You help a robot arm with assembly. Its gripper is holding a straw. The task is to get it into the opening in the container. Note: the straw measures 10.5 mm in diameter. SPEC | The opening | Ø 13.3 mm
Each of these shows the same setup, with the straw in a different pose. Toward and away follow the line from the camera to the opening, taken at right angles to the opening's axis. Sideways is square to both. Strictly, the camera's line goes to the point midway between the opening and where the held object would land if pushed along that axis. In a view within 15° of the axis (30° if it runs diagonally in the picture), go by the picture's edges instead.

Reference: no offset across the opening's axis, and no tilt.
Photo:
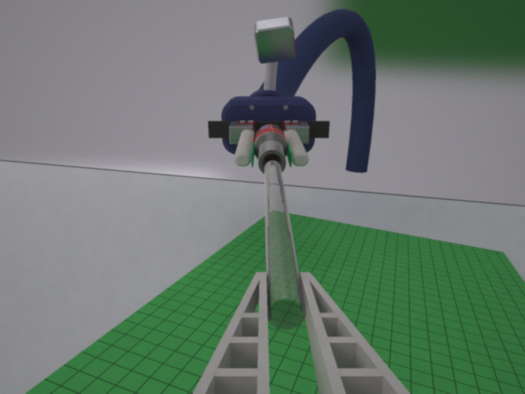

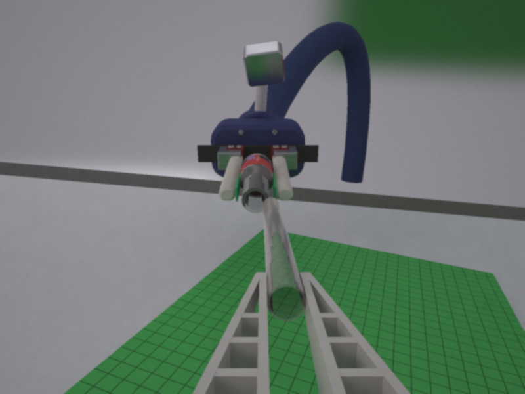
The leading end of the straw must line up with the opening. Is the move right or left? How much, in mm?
10.2 mm left

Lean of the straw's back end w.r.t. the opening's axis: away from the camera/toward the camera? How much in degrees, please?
11° toward

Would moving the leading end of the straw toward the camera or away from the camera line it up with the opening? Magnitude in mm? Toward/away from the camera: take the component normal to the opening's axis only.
0.4 mm toward

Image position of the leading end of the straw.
[271, 205]

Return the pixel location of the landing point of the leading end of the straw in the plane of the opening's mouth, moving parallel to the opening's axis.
[270, 201]

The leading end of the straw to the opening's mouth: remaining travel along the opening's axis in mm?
7.9 mm

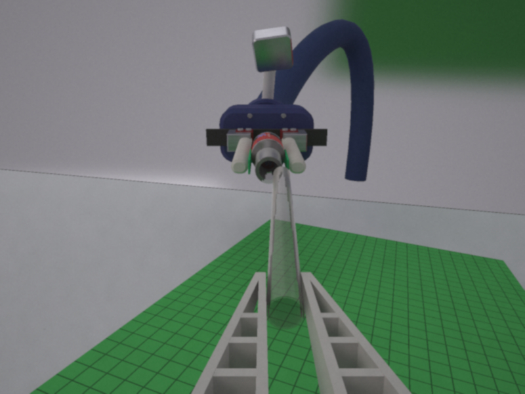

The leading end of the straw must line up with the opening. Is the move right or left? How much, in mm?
7.8 mm left

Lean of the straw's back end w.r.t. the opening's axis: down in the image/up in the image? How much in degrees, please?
0°

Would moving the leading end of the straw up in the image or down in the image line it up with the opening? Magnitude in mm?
0.2 mm down

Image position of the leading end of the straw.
[281, 174]

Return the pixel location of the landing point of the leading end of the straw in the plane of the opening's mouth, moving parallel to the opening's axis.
[280, 170]

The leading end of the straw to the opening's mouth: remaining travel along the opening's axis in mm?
Unclear when looking along the axis: probably 0 to 18 mm. A side view would settle it.

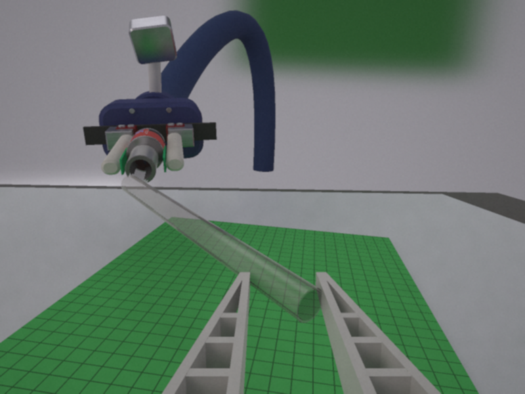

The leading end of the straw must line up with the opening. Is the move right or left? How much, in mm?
2.9 mm right

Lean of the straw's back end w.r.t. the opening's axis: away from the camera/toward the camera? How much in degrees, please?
11° toward

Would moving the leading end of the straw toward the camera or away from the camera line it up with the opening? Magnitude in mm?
3.6 mm toward

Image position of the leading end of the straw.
[130, 184]

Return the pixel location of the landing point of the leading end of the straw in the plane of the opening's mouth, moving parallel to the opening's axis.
[134, 173]

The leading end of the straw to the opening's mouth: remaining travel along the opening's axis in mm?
21.7 mm

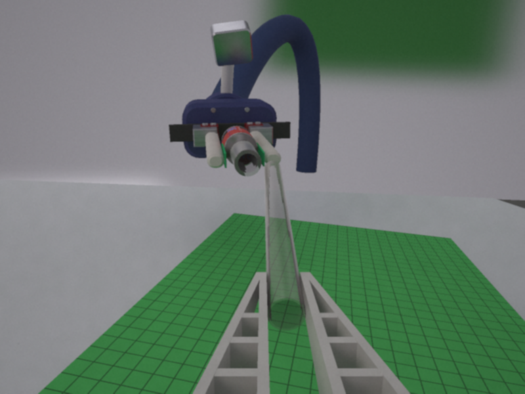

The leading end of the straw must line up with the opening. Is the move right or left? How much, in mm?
11.9 mm left

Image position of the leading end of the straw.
[272, 168]

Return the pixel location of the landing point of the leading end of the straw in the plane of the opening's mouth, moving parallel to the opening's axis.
[268, 162]

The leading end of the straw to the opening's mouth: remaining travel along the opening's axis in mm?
16.8 mm

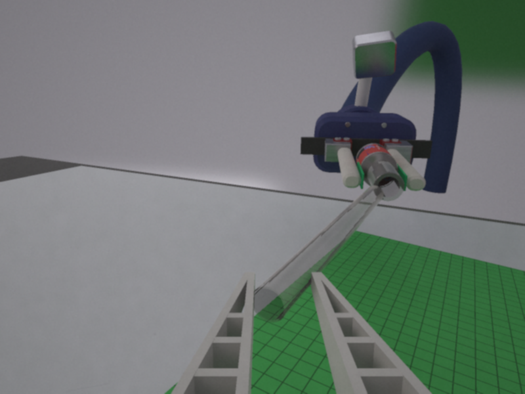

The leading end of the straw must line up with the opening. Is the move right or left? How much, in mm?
9.2 mm right

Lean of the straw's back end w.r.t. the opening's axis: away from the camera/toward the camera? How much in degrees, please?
13° toward

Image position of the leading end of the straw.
[374, 194]

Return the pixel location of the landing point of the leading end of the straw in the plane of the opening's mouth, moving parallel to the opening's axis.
[373, 190]

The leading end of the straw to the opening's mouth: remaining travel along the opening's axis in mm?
6.8 mm

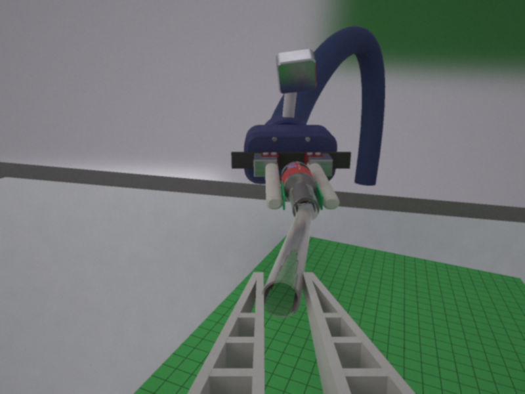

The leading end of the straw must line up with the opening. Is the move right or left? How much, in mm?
2.0 mm right

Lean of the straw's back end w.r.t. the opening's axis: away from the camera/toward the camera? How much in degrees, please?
16° toward

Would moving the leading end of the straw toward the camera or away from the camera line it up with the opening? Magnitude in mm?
1.5 mm away

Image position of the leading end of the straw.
[304, 216]

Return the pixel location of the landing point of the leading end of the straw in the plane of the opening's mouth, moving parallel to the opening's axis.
[302, 208]

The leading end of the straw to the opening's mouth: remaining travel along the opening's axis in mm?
12.6 mm

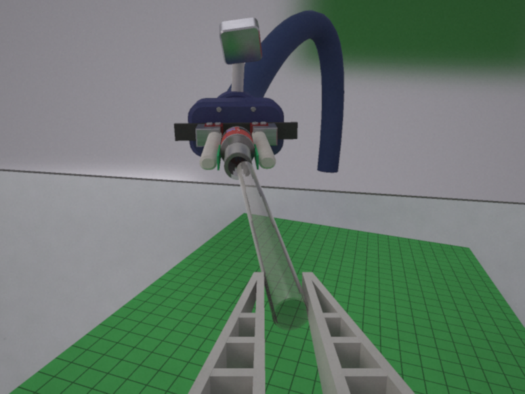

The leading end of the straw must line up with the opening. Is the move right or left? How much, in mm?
4.2 mm left

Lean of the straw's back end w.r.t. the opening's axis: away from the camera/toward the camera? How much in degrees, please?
0°

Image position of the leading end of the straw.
[245, 169]

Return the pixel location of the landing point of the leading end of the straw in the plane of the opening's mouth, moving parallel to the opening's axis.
[244, 166]

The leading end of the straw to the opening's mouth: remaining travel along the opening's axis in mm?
8.0 mm
